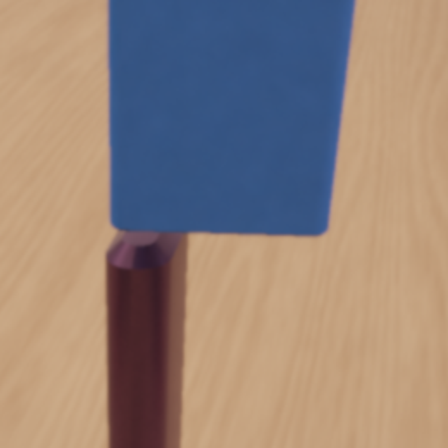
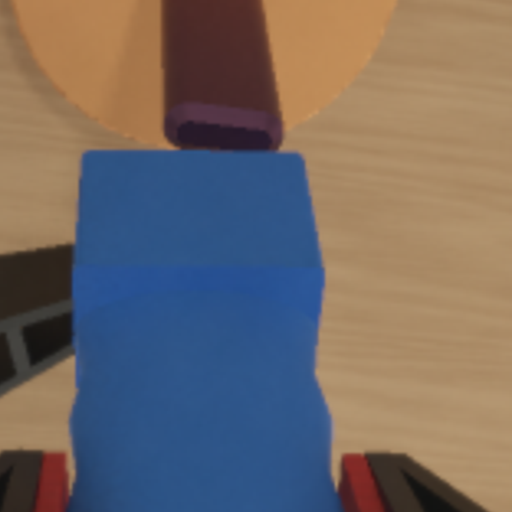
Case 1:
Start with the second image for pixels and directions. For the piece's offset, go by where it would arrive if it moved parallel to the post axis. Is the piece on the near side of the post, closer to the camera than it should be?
No
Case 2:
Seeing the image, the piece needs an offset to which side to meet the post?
The right
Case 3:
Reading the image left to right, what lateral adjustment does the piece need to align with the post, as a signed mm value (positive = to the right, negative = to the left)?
+4.9 mm
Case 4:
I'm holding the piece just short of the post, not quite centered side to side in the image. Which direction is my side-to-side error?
Leftward.
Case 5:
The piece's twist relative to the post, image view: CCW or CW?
CCW
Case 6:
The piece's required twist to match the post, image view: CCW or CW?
CW
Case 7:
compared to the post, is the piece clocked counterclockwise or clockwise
counterclockwise
